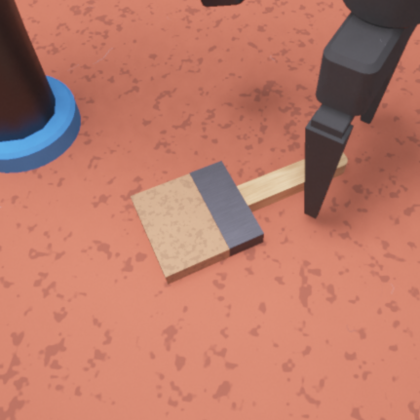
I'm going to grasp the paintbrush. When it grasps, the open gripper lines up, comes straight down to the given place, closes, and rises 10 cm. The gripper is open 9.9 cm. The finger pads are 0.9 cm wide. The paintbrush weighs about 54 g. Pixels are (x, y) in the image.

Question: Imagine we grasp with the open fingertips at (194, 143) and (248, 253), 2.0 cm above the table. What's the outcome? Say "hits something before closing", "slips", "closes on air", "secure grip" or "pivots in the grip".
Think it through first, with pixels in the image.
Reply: Way in: clear.
Between the pads: nothing. They close 0.7 cm short of it.
Answer: closes on air
